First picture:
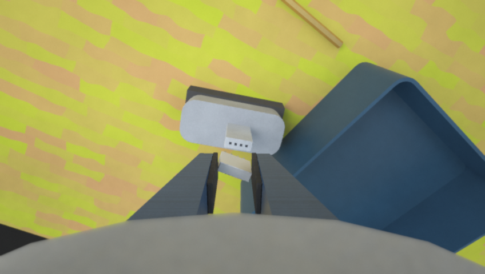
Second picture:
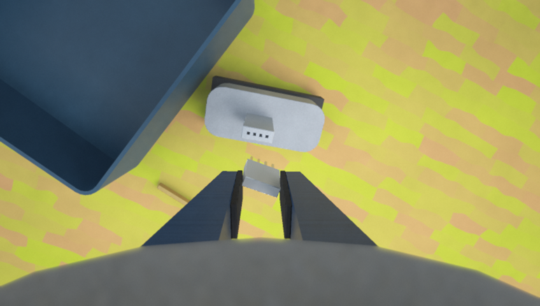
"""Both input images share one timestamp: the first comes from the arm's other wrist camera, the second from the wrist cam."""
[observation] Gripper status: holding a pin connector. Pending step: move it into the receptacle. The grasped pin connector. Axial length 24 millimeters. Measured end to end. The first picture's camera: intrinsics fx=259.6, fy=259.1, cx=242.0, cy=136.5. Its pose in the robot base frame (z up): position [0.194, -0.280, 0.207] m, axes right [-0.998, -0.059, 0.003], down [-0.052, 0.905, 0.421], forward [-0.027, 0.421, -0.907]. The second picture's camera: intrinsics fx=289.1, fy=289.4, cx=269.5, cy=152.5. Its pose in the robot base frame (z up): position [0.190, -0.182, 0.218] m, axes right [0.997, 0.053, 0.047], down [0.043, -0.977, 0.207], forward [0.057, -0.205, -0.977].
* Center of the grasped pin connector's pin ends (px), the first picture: (234, 155)
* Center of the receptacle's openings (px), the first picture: (238, 144)
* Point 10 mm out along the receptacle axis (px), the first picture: (238, 150)
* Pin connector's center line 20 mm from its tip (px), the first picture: (234, 168)
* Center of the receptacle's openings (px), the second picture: (257, 134)
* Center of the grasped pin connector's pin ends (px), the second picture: (262, 161)
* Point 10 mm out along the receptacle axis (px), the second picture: (257, 140)
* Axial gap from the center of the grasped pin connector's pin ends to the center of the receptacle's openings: 0.0293 m
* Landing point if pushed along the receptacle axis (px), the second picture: (262, 142)
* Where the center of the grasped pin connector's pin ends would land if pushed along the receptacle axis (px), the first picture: (234, 138)
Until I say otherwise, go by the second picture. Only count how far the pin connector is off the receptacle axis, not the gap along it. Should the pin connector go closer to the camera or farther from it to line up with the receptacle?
Closer
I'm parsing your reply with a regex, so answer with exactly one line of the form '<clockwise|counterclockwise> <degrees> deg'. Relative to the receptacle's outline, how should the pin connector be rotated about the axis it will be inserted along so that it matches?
counterclockwise 11 deg
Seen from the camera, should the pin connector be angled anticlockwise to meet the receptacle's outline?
Yes
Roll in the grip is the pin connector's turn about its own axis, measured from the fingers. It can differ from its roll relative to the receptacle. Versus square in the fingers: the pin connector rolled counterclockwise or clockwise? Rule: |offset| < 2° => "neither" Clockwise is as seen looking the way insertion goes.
Clockwise
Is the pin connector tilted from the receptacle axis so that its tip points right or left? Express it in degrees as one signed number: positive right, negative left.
0
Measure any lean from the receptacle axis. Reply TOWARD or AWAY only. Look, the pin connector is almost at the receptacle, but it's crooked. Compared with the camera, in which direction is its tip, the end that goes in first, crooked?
TOWARD
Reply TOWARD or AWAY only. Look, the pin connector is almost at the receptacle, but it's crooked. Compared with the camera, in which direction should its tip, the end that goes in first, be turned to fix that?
AWAY
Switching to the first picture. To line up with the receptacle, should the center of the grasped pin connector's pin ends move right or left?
Right
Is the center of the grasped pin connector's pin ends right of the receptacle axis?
No
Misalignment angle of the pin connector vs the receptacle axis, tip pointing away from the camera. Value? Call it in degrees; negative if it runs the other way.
4
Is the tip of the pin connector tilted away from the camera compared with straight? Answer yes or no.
yes
